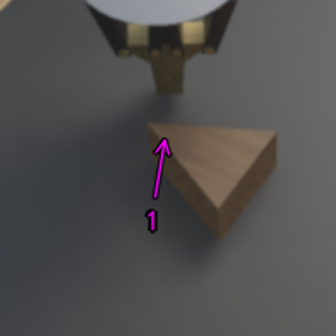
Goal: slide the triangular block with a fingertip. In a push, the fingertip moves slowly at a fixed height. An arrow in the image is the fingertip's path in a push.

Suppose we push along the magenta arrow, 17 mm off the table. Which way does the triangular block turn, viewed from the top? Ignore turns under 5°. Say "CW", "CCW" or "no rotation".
CW
